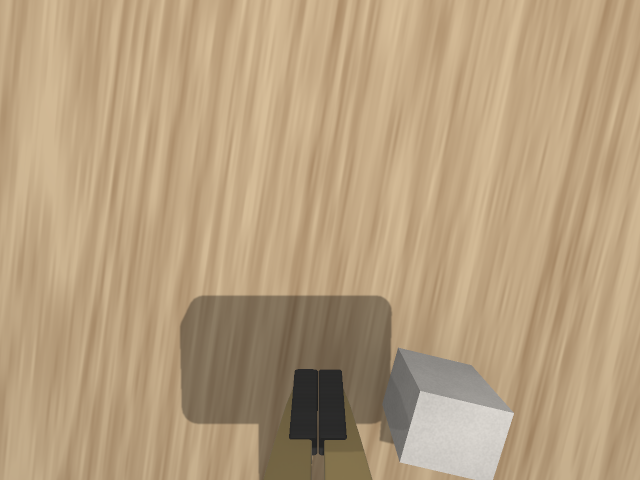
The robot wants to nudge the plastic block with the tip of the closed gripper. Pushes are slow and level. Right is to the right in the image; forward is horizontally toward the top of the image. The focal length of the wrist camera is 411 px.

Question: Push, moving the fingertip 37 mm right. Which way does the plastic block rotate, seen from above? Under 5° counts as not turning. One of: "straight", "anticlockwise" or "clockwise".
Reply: clockwise

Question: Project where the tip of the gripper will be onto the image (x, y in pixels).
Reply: [427, 376]

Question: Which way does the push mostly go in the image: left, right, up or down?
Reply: right

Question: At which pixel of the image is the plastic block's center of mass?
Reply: [439, 408]

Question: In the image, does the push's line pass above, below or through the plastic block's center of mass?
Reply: Above it

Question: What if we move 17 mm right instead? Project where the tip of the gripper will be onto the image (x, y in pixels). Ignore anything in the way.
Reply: [367, 378]

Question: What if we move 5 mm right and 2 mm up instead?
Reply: [332, 379]

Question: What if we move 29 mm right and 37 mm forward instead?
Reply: [405, 269]

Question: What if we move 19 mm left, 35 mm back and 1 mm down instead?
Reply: [265, 470]

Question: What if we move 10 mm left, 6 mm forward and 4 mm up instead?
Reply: [287, 364]

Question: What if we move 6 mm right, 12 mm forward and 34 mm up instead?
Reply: [342, 390]
